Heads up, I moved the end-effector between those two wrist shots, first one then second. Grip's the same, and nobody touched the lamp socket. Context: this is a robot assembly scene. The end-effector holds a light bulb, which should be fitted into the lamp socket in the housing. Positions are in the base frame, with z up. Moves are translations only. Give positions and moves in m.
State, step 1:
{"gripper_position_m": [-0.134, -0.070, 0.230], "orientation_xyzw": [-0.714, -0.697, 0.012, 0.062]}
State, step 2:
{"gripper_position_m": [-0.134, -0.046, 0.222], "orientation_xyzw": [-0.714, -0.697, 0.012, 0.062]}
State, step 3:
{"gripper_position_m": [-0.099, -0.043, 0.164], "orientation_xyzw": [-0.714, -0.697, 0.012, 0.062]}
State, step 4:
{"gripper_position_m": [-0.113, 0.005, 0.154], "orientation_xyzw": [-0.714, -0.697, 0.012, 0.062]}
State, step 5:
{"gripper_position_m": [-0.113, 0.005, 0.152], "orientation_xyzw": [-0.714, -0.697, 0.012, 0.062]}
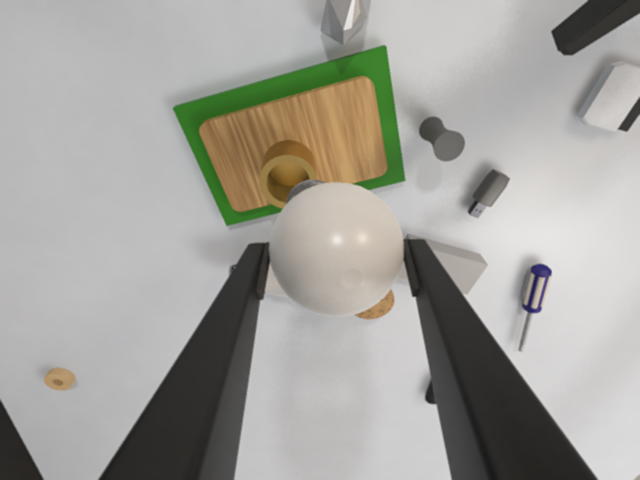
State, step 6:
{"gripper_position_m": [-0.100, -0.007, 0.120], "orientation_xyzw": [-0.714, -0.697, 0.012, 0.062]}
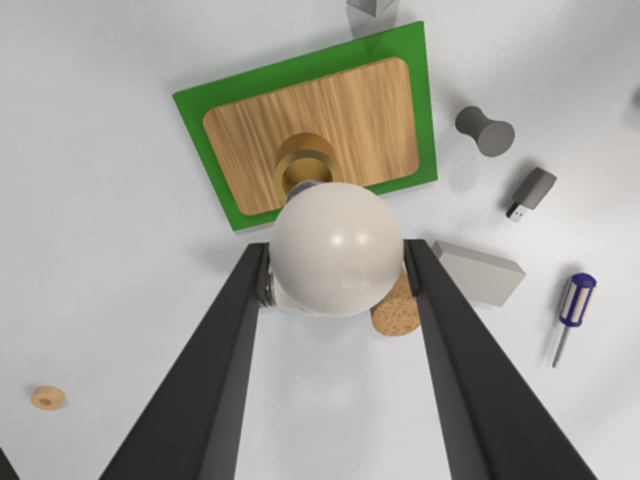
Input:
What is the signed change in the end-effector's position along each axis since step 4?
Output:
[0.013, -0.012, -0.034]

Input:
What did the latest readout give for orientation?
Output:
[-0.714, -0.697, 0.012, 0.062]
